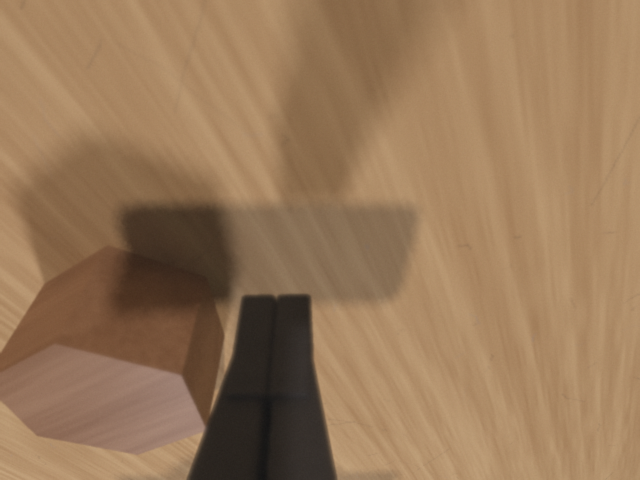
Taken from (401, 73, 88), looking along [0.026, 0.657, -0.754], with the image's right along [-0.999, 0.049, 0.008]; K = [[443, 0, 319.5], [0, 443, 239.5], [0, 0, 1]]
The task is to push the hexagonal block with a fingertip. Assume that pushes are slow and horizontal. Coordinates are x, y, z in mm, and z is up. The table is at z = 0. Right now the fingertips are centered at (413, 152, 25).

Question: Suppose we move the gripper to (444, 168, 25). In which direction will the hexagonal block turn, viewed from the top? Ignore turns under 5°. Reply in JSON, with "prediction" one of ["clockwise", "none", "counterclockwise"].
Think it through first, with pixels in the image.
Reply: The push goes from (279, 323) to (162, 367).
In the image, it goes mostly left.
The center of mass is at (123, 354). Projected to the push's height, it's at (112, 384).
The push's line passes through the center of mass.
Pushing left, through the center of mass, slides it with almost no turn.
Answer: {"prediction": "none"}

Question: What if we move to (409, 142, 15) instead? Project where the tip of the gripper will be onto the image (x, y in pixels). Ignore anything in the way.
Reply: (297, 262)

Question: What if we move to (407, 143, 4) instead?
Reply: (306, 233)

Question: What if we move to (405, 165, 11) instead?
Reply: (319, 312)

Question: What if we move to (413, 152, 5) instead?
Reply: (286, 262)
